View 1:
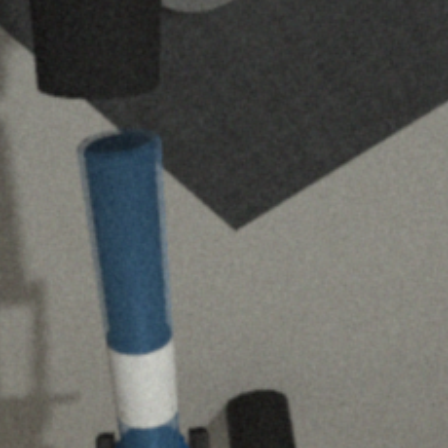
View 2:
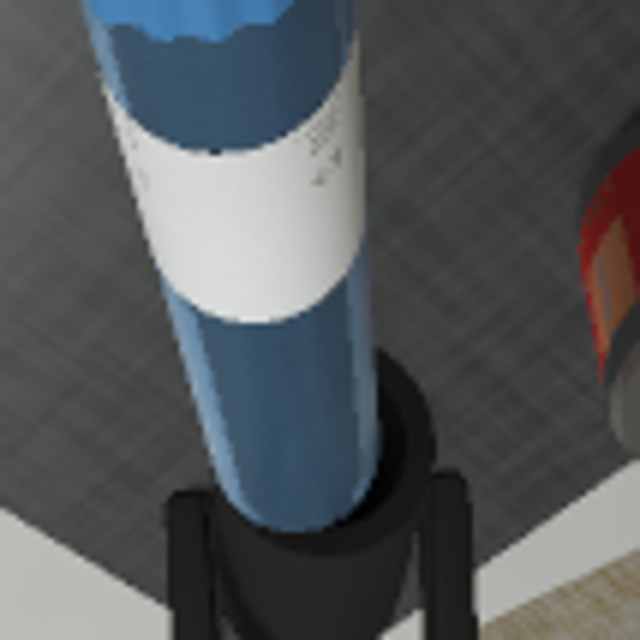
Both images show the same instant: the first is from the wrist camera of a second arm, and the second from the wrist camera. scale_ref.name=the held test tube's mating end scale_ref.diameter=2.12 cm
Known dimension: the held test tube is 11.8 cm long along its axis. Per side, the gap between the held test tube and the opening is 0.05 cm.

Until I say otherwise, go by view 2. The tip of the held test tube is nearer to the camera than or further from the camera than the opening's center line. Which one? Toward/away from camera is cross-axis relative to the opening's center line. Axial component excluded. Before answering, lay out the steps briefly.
View 2: leading end at [296, 450], opening at [324, 445]
View 1: leading end at [117, 139], opening at [98, 86]
Let g be the gap along the axis, d the offset away from view 2's camera, and s the offset to the right in view 2
s ≈ -3.6 mm
In view 2 it looks -1.1 mm out along the axis: 0.36 g + 0.93 d + 0.02 s = -1.1
In view 1 it looks 12.1 mm out along the axis: 0.98 g - 0.18 d + 0.03 s = 12.1
Solving: g = 11.4 mm, d = -5.5 mm
So: nearer
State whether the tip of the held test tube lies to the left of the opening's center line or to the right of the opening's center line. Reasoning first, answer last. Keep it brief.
Leading end at [296, 450], opening at [324, 445]
Gap along the axis ≈ 11.4 mm
Pushed straight in, it lands at [293, 483]
Its miss has a component of 26.7 px to the left
Scale that way ≈ 7.5 px/mm
Offset = 26.7 / 7.5 = 3.6 mm
So: left
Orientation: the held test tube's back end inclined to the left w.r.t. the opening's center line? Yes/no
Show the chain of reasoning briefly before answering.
Leading end at [296, 450]
50 mm back along its center line: [263, 255]
If it were straight, that would be at [310, 260]
The difference has a component of 47.8 px to the left
At about 9.96 px/mm, that's 47.8 / 9.96 = 4.8 mm
Its back end leans asin(4.8 / 50) = 6° that way, so its leading end points to the right
So: yes
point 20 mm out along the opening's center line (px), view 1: [101, 169]
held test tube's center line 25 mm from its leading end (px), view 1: [127, 233]
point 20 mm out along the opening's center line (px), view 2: [331, 382]
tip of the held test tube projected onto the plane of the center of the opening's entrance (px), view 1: [117, 89]
